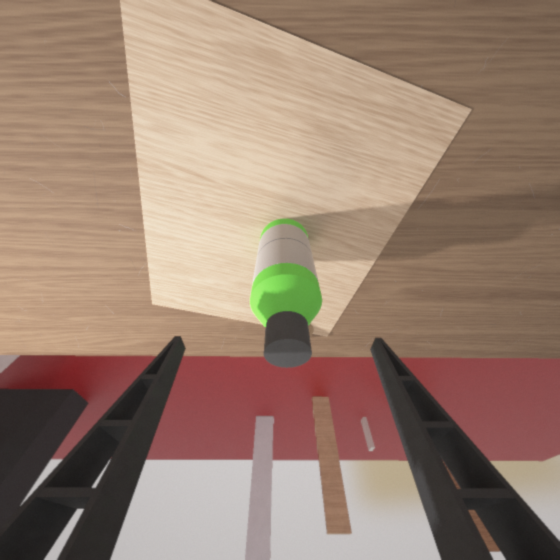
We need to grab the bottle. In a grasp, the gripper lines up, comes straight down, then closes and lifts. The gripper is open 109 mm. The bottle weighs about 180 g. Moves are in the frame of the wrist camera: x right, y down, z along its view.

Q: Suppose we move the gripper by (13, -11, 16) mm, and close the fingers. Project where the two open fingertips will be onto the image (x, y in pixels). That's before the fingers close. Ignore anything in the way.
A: (214, 319) and (382, 320)

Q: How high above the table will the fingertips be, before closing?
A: 119 mm

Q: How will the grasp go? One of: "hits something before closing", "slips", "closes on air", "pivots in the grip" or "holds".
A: holds

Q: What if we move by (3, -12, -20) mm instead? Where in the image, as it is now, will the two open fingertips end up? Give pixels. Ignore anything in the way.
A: (172, 329) and (396, 331)

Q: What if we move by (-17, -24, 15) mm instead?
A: (167, 298) and (336, 299)
